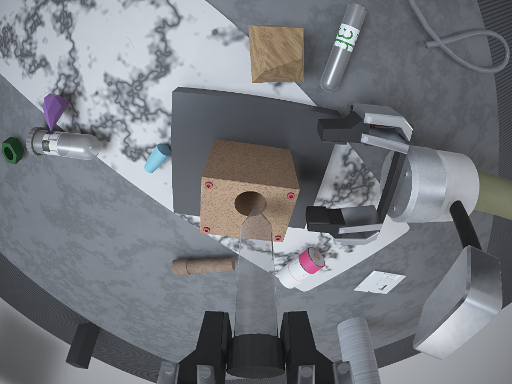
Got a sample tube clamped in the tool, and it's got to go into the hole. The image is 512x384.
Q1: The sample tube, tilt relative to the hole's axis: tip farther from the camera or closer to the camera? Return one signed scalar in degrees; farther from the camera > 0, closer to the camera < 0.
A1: 0
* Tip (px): [256, 210]
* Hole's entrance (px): [250, 204]
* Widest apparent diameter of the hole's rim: 32 px
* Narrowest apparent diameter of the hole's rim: 25 px
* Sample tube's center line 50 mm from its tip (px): [256, 266]
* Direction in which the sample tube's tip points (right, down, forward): [0.00, -0.59, 0.81]
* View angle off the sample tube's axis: 40°
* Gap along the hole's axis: 5.9 mm
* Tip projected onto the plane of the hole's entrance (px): [256, 205]
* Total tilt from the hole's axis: 0°
